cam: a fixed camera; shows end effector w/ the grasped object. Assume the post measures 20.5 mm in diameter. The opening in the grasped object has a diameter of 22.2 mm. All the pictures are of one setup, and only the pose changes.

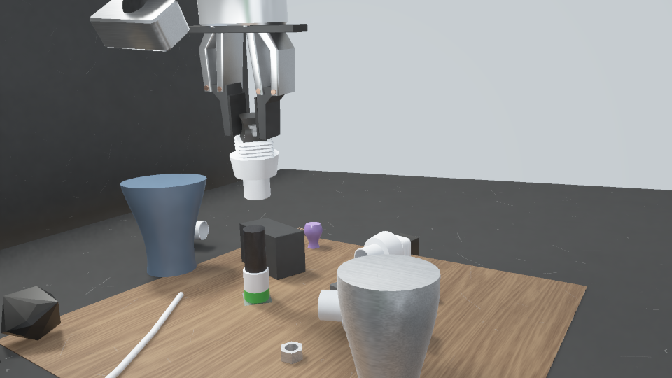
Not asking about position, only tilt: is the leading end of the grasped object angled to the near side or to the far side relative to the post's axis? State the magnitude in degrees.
far side, 3°
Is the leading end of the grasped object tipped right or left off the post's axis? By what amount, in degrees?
right, 2°
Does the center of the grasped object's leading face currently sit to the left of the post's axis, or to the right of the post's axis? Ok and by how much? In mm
right, 4.8 mm

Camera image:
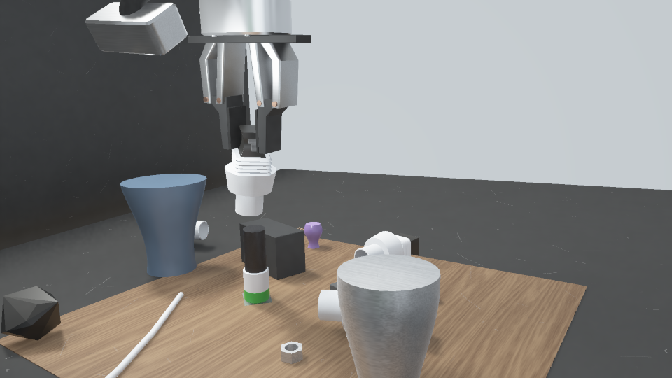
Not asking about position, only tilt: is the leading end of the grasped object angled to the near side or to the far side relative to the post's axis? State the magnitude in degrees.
far side, 4°
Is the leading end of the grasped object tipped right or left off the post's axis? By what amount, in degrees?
left, 5°
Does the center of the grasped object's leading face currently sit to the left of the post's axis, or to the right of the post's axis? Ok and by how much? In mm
left, 3.6 mm
